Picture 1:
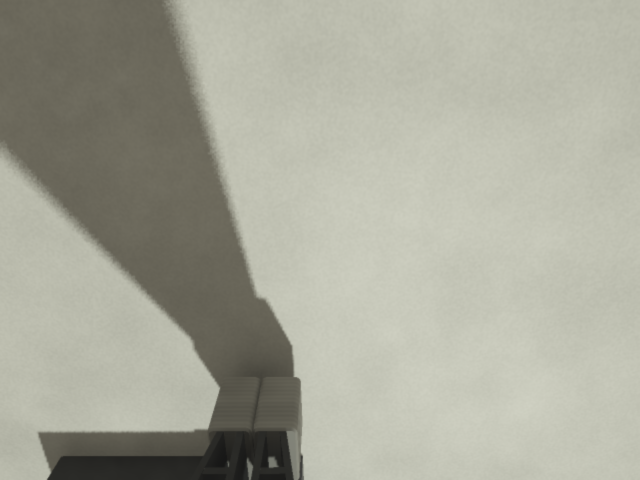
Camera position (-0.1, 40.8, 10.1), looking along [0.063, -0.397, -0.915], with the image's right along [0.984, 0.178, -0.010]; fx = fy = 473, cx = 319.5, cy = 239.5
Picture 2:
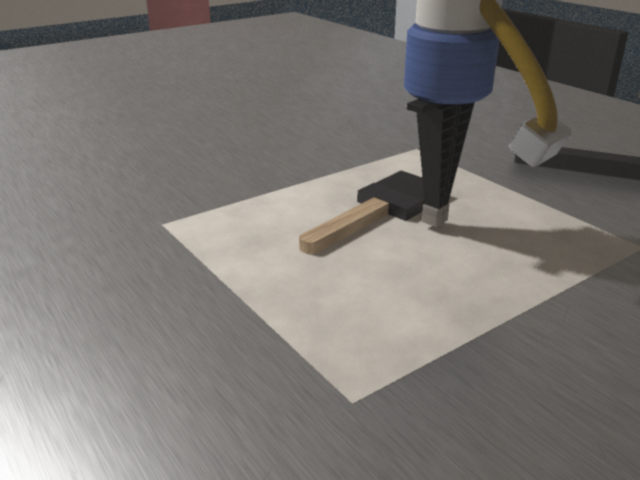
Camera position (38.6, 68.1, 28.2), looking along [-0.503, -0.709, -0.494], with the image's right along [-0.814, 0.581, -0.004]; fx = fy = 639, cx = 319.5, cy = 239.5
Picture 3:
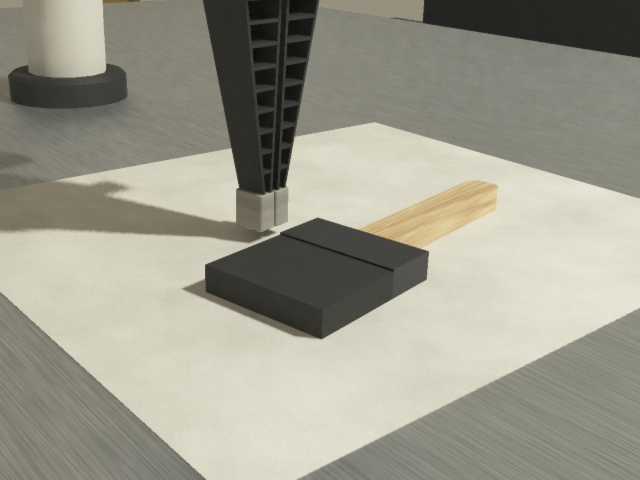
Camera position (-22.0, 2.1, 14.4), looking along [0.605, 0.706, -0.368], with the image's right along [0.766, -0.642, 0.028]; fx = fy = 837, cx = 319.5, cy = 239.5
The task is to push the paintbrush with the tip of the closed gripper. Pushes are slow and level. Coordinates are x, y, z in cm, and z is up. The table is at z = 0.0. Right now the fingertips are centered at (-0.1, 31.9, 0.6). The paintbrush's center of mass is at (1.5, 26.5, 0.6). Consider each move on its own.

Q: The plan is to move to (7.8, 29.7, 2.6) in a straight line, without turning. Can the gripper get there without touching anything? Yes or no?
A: Yes

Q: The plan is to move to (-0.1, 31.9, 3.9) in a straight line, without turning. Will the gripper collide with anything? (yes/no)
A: no

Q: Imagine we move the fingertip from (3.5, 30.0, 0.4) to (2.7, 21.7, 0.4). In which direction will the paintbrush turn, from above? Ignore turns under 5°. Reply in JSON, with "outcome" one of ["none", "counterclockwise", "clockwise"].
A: {"outcome": "clockwise"}

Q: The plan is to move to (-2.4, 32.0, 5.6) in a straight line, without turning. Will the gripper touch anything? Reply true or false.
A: false

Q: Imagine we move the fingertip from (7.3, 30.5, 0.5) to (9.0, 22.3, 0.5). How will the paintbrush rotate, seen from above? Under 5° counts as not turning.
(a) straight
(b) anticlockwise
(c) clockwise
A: c

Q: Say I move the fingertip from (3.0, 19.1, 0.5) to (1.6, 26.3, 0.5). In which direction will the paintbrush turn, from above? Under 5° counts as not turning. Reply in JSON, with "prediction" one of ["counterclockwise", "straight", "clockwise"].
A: {"prediction": "straight"}

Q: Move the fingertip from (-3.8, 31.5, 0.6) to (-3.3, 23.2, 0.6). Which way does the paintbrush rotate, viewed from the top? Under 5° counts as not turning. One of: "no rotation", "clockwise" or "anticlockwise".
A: anticlockwise

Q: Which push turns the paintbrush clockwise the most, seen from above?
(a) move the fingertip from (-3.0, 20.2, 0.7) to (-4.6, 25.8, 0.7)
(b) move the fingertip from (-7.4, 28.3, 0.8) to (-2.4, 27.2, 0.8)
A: (a)

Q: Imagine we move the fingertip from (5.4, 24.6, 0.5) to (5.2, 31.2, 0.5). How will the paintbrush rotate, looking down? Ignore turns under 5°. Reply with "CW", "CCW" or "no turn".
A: CCW
